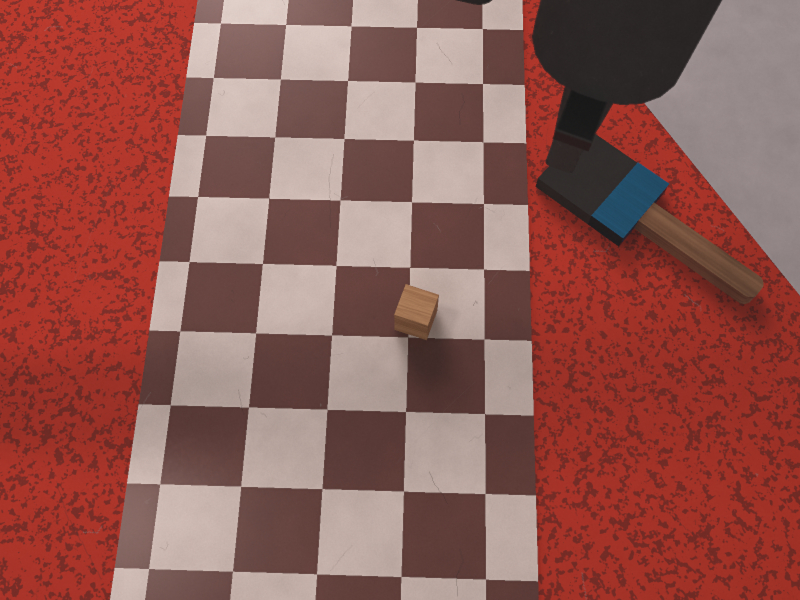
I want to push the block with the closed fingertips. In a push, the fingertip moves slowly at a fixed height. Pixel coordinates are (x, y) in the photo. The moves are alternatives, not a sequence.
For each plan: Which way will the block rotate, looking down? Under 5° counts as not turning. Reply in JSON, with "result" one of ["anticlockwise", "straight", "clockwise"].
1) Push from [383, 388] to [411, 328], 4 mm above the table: {"result": "straight"}
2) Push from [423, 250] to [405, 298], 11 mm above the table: {"result": "anticlockwise"}
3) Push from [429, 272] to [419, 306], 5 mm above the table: {"result": "straight"}
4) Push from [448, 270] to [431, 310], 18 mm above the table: {"result": "clockwise"}
